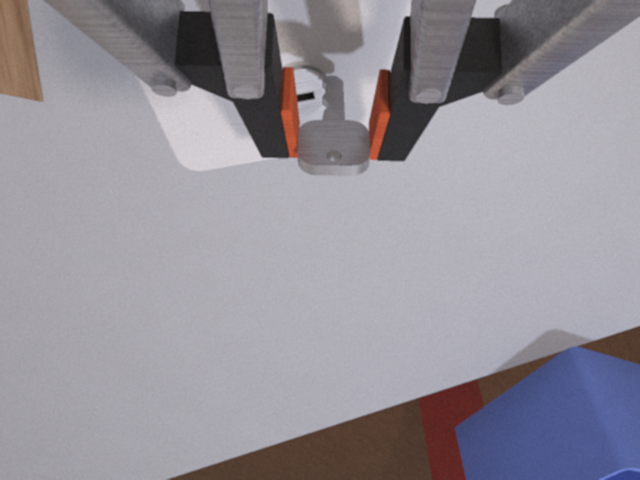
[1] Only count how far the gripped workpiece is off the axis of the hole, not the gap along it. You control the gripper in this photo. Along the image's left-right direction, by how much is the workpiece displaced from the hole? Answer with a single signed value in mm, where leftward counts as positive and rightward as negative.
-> -8.9 mm

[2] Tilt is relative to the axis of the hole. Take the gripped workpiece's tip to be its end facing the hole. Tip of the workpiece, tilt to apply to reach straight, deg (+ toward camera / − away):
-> -6°

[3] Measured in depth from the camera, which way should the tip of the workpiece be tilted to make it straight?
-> Away from the camera

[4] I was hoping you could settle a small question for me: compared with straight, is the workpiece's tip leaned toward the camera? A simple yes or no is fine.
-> Yes

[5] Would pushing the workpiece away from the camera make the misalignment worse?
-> No

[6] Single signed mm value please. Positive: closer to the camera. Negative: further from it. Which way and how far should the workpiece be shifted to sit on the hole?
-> -6.0

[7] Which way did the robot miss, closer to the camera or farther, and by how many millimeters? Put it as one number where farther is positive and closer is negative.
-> -6.0 mm

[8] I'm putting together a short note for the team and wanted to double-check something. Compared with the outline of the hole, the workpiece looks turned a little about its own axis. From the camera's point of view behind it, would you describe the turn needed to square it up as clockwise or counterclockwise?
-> Counterclockwise

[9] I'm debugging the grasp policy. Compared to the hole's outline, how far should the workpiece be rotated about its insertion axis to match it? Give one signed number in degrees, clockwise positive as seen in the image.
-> -12°
